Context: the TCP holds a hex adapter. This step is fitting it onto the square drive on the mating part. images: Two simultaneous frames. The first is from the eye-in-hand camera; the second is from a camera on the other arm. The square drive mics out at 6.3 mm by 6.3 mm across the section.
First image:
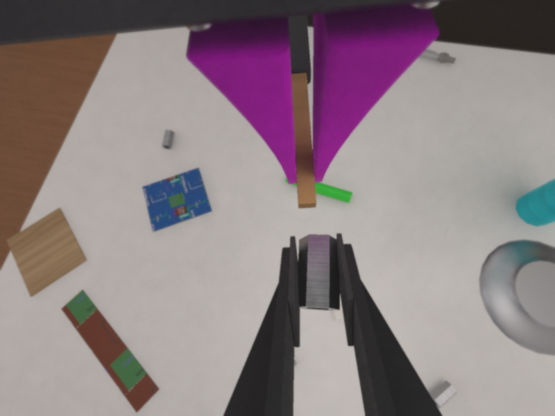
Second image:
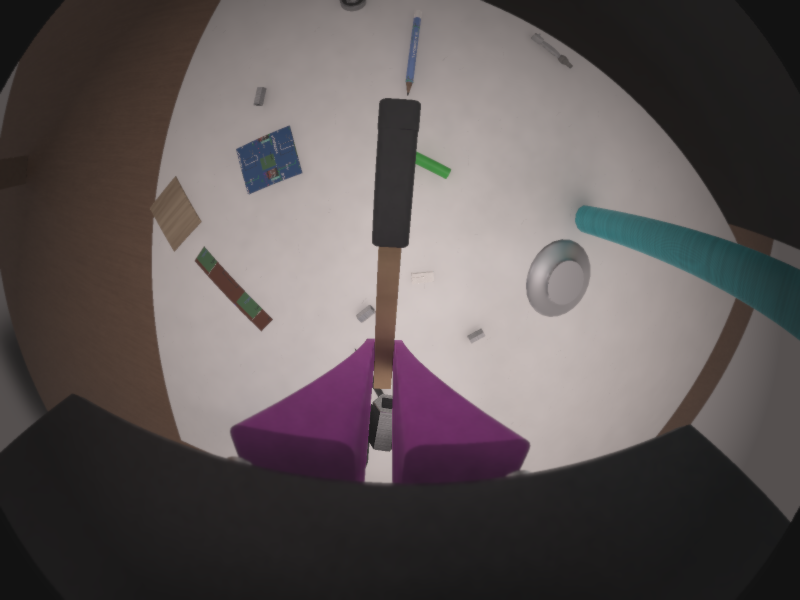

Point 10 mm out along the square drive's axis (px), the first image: (309, 233)
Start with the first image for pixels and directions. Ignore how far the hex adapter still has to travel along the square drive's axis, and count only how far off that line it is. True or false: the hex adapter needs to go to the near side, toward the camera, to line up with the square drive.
True
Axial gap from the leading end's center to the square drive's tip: 12 mm
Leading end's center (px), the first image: (319, 239)
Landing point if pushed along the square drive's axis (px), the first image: (316, 205)
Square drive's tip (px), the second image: (382, 382)
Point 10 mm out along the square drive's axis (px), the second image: (381, 400)
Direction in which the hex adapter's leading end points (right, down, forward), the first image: [0.07, -0.92, 0.38]
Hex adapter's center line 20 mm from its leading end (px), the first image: (317, 298)
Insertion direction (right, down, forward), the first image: [-0.04, -0.97, 0.25]
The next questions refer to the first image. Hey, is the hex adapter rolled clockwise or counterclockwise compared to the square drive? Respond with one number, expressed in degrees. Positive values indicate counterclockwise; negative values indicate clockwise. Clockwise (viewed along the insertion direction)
3
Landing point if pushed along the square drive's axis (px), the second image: (391, 382)
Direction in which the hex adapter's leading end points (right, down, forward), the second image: [0.17, -0.94, -0.31]
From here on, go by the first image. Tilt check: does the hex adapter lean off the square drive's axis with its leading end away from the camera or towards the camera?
Away
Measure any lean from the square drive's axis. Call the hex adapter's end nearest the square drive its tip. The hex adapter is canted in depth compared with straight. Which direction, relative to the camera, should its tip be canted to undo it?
Toward the camera
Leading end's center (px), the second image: (390, 403)
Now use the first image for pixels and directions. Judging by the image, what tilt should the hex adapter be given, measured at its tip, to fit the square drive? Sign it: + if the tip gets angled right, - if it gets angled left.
-5°
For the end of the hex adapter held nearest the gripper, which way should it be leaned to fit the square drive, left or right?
right
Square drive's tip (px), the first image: (307, 205)
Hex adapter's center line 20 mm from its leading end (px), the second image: (383, 436)
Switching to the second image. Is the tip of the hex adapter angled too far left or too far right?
Too far right
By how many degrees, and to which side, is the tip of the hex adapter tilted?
6° to the right
